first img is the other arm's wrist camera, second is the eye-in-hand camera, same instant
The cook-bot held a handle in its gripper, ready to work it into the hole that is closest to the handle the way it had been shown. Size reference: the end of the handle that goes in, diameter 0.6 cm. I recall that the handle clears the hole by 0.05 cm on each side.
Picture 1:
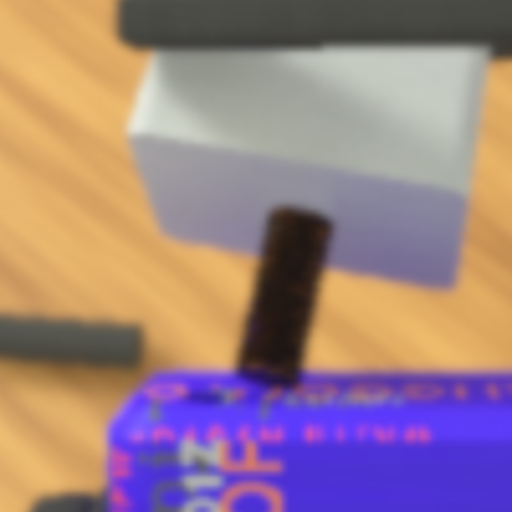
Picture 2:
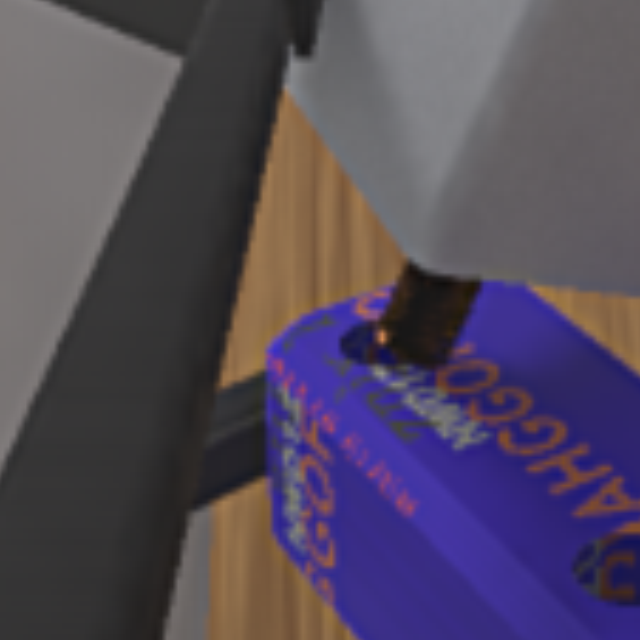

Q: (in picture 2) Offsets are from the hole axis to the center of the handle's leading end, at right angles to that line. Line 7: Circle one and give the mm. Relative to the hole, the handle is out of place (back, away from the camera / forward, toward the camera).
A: Forward, toward the camera, 2.8 mm
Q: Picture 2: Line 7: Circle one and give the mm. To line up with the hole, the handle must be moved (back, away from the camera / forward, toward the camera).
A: Back, away from the camera, 2.8 mm
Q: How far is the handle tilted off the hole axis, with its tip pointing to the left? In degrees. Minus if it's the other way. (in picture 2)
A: 25
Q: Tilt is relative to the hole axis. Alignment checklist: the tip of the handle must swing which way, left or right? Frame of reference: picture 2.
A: right
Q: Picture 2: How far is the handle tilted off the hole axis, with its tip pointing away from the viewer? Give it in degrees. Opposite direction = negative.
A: -1
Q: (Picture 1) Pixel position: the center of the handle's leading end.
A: x=266, y=380
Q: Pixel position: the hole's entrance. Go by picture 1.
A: x=224, y=396
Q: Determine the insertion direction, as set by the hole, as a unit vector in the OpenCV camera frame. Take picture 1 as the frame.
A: [0.00, 1.00, 0.04]
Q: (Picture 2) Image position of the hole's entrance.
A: x=385, y=342
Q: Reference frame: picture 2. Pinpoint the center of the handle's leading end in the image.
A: x=411, y=345
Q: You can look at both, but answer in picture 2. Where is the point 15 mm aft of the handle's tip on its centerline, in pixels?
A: x=493, y=166
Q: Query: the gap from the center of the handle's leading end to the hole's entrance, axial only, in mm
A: 1.3 mm
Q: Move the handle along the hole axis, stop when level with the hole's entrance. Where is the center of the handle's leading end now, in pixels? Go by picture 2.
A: x=411, y=362
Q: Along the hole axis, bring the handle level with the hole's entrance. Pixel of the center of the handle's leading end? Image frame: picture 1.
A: x=266, y=396
